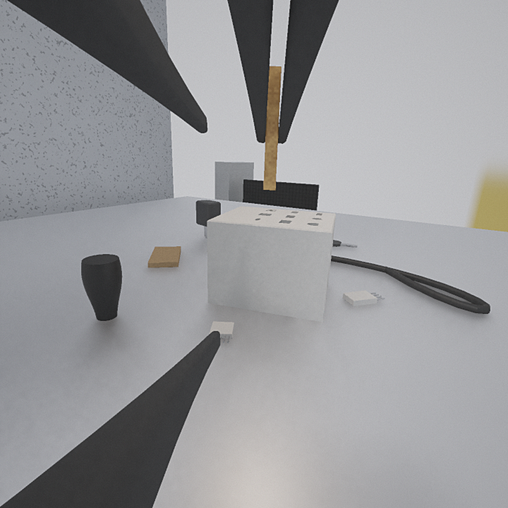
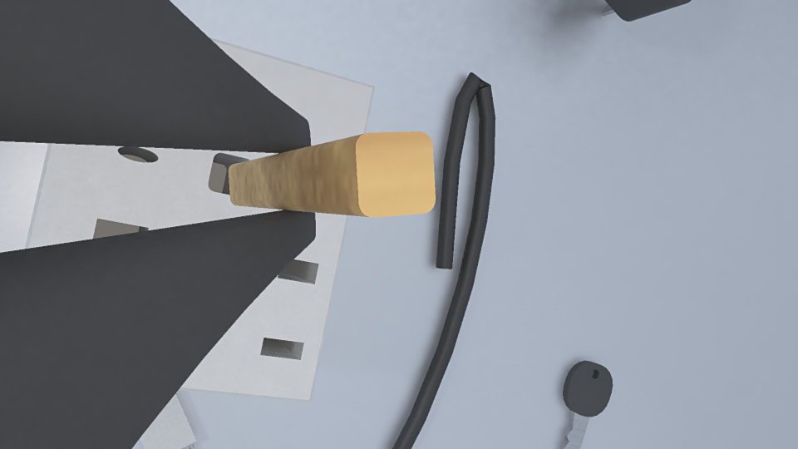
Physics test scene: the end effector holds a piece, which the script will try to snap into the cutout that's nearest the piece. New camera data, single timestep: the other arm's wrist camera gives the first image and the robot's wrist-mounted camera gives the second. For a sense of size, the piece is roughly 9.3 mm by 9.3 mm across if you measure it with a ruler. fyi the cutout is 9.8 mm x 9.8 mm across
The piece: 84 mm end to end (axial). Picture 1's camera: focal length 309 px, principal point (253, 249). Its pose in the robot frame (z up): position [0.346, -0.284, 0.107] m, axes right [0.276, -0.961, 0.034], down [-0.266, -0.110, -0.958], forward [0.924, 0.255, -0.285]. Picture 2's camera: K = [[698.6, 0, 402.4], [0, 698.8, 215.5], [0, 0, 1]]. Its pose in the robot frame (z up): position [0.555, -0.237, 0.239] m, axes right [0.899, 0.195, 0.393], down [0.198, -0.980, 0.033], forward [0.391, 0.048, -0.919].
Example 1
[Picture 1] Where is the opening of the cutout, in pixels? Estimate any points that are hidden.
(265, 214)
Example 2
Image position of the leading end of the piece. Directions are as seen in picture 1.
(269, 189)
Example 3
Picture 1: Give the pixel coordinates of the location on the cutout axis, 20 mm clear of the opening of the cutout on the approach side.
(266, 188)
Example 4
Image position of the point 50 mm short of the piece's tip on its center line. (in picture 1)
(272, 120)
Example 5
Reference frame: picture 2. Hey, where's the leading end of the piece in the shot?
(250, 184)
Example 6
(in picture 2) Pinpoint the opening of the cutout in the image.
(230, 175)
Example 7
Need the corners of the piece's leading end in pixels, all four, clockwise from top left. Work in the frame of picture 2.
(227, 164), (269, 162), (272, 203), (230, 206)
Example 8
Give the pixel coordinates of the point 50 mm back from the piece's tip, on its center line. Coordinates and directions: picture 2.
(312, 179)
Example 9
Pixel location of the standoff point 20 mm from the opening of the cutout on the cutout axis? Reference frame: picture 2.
(245, 173)
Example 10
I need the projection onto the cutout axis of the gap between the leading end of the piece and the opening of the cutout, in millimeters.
19.7 mm
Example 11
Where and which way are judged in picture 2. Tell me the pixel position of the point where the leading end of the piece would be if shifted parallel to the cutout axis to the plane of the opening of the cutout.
(235, 184)
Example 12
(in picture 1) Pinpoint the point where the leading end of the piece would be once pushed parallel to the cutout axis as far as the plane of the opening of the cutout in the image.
(268, 214)
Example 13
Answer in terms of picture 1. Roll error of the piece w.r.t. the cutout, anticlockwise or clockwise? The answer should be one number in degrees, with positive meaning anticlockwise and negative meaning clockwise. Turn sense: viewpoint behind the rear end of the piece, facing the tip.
16
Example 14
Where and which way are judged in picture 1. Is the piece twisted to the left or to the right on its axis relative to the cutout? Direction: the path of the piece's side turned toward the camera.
Right
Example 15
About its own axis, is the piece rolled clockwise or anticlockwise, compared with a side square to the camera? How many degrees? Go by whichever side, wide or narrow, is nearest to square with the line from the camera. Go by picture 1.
Hard to tell from this view: probably between 29° clockwise and 10° anticlockwise. A closer look or another angle would help.
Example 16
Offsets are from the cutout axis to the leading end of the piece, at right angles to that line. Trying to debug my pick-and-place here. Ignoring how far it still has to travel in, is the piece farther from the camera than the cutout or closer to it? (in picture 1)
Farther
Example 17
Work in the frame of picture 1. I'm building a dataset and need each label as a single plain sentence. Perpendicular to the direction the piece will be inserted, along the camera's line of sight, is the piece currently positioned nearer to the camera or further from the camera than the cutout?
It is positioned further from the camera.
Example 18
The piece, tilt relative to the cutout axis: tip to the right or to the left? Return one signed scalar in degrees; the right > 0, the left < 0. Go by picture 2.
0
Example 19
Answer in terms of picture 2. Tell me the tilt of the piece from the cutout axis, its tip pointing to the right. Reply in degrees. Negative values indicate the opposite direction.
0
